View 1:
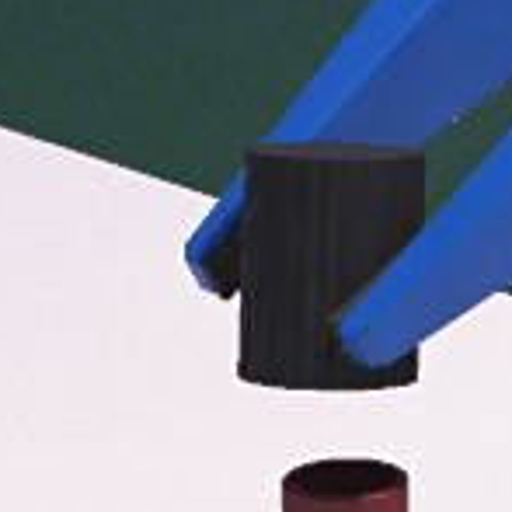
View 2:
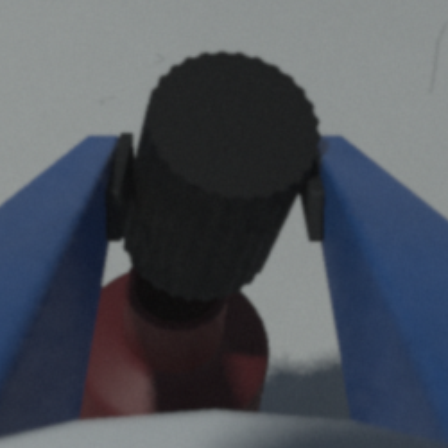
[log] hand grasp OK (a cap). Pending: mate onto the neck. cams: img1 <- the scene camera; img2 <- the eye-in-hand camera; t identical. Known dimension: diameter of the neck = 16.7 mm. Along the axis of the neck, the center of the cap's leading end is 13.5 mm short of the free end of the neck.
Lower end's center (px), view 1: (328, 378)
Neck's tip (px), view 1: (345, 477)
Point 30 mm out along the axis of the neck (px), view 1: (342, 260)
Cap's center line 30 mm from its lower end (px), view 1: (335, 151)
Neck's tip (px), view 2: (177, 285)
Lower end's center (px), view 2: (196, 230)
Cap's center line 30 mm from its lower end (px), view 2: (234, 121)
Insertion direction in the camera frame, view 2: [-0.08, 0.69, 0.72]
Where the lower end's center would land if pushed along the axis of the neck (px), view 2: (190, 281)
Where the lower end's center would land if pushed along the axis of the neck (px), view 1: (329, 475)
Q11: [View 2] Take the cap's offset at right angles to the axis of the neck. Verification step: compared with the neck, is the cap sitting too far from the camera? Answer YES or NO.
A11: YES
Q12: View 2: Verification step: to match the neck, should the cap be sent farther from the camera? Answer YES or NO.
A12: NO
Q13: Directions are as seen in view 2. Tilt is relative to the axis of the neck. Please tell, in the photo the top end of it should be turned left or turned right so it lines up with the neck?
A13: left
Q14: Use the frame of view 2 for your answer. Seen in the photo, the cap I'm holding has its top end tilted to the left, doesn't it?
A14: No
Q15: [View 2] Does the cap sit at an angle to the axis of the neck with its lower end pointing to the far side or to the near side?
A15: Far side
